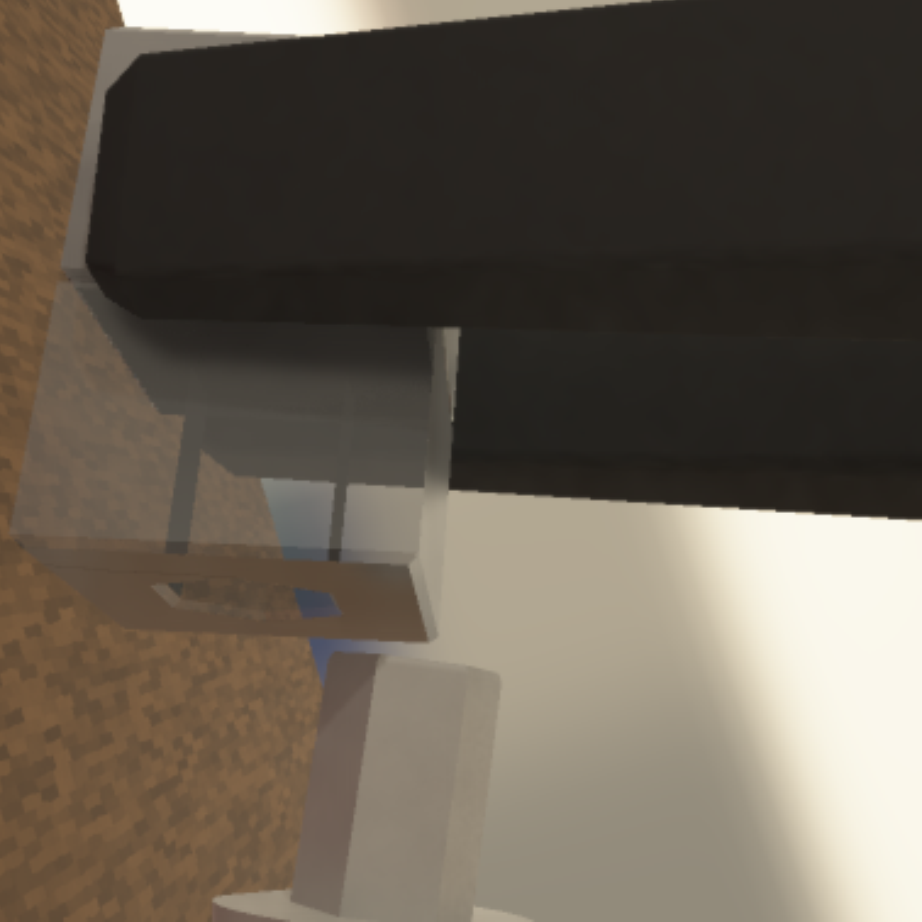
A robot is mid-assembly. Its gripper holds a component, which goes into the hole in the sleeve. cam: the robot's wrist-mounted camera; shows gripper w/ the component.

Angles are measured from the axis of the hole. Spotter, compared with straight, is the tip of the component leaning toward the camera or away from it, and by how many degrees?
Toward the camera, 7°

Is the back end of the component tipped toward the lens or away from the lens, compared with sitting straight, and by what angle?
Away from the lens, 7°

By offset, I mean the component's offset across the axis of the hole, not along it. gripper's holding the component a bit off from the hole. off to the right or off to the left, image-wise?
to the right

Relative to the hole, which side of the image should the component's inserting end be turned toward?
Left

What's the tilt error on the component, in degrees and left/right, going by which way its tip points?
3° right
